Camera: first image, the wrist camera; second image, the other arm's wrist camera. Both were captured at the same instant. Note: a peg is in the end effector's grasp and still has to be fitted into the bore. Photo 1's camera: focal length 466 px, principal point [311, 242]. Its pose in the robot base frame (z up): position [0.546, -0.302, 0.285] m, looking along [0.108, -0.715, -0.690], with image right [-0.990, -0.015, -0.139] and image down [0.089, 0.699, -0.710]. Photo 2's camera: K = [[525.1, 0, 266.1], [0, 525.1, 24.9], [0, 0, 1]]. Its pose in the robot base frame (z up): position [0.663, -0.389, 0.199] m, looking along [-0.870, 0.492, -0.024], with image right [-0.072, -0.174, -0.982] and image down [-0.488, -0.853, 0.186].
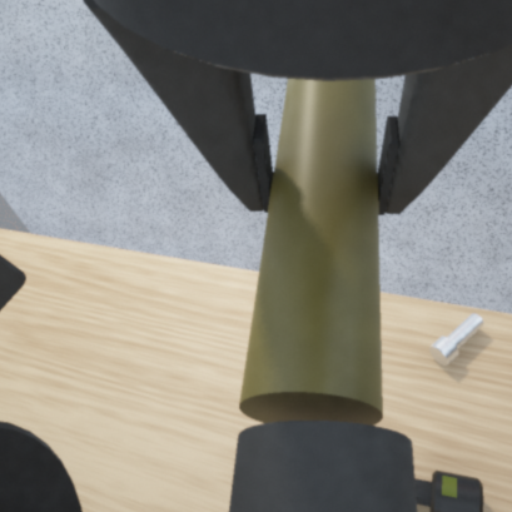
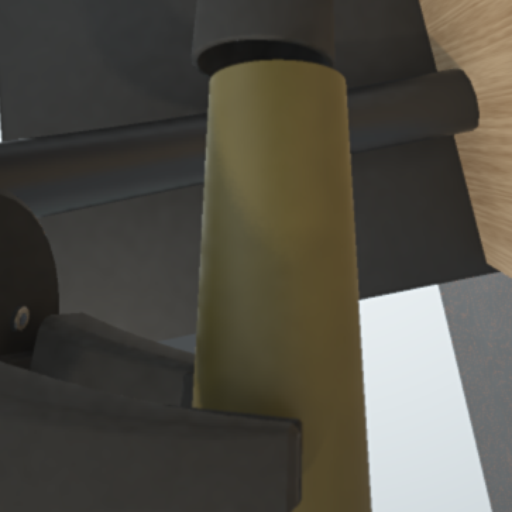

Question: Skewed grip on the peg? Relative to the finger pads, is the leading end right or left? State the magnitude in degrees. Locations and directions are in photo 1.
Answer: left, 2°
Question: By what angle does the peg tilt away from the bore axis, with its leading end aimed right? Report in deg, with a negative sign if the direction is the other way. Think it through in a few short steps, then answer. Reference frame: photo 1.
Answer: Leading end at [310, 414]
50 mm back along its center line: [323, 216]
If it were straight, that would be at [318, 213]
The difference has a component of 4.3 px right
At about 3.85 px/mm, that's 4.3 / 3.85 = 1.1 mm
Its back end leans asin(1.1 / 50) = 1° that way, so its leading end points left
=> -1
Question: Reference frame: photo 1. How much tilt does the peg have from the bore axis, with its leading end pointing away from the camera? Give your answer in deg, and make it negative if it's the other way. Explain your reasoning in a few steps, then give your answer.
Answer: Leading end at [310, 414]
50 mm back along its center line: [323, 216]
If it were straight, that would be at [318, 213]
The difference has a component of 3.2 px away from the camera
At about 2.29 px/mm, that's 3.2 / 2.29 = 1.4 mm
Its back end leans asin(1.4 / 50) = 2° that way, so its leading end points toward the camera
=> -2
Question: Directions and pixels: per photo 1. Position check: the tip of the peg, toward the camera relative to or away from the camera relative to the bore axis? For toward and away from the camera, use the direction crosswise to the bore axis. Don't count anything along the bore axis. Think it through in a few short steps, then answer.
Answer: Photo 1: leading end at [310, 414], bore at [324, 439]
Photo 2: leading end at [277, 84], bore at [262, 66]
Let g be the gap along the axis, d the offset away from photo 1's camera, and s the offset to the right in photo 1
s ≈ -2.8 mm
In photo 1 it looks 4.6 mm out along the axis: 0.98 g - 0.18 d = 4.6
In photo 2 it looks 3.3 mm across the axis (right is positive): 0.97 d + 0.23 s = 3.3
Solving: g = 5.4 mm, d = 4.1 mm
=> away
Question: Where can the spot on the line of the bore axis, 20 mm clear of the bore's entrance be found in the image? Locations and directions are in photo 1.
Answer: [327, 337]
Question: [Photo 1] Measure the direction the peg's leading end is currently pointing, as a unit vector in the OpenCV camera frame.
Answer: [-0.06, 0.82, -0.57]
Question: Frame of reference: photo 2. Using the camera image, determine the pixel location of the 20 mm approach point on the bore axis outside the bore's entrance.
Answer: [259, 156]
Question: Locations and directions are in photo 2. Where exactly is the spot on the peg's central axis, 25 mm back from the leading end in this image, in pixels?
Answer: [278, 208]
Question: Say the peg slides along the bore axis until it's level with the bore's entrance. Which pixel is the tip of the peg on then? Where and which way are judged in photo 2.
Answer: [278, 61]
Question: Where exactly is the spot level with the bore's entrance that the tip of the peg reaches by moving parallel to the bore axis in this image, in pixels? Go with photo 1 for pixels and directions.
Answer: [309, 442]
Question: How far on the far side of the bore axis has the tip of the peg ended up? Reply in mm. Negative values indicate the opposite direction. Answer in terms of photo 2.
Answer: -3.6
